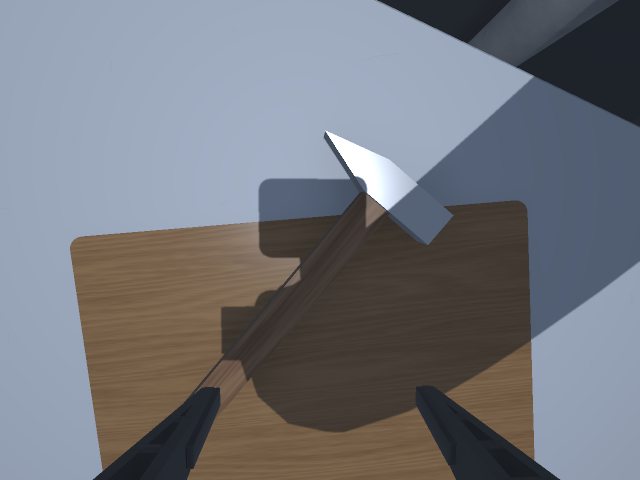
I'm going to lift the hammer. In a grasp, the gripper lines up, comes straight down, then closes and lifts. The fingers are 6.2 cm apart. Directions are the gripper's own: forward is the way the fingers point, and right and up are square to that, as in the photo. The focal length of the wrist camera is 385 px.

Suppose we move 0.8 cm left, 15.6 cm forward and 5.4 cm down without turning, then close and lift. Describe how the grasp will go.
A finger hits the hammer on the way in.
